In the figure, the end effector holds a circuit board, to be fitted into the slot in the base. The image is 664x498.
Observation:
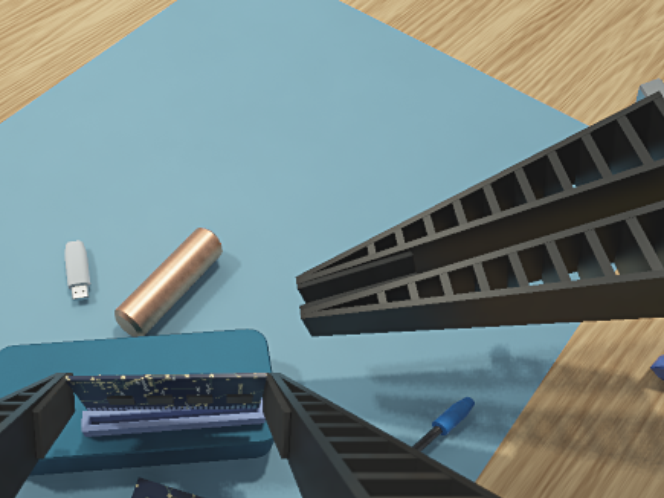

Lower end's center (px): (173, 408)
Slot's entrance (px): (174, 414)
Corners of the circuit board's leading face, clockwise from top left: (91, 407), (256, 404), (256, 408), (90, 411)
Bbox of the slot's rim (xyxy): [88, 404, 258, 424]
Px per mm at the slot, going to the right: 2.6
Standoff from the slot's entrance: 7.3 mm
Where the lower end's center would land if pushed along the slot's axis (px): (173, 414)

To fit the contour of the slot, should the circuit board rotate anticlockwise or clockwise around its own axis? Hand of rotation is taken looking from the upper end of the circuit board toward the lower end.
Anticlockwise

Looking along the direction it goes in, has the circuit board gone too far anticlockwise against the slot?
No

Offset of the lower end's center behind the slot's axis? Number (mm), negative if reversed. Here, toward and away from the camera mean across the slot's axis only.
0.0

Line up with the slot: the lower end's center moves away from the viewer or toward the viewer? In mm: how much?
0.0 mm

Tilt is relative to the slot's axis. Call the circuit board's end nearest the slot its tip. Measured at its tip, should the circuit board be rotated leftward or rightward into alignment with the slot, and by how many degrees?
Leftward, 3°

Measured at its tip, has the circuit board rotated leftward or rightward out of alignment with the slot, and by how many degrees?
Rightward, 3°
